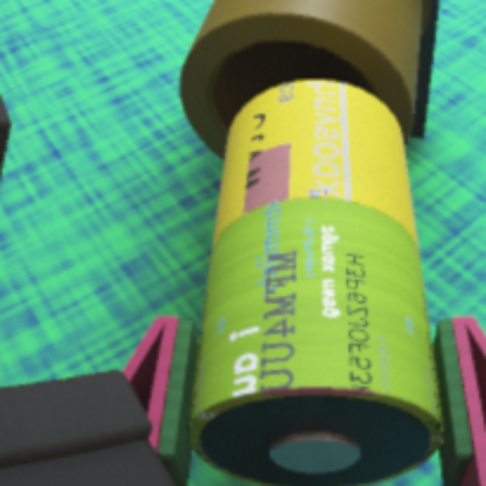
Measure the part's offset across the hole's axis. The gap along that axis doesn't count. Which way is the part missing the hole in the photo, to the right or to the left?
It's missing it to the right.
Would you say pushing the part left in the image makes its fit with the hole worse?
No
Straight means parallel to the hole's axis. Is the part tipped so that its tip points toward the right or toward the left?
Its tip points toward the left.
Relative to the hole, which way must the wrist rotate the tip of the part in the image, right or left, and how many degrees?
Right, 8 degrees
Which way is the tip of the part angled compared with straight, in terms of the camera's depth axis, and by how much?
Away from the camera, 6°
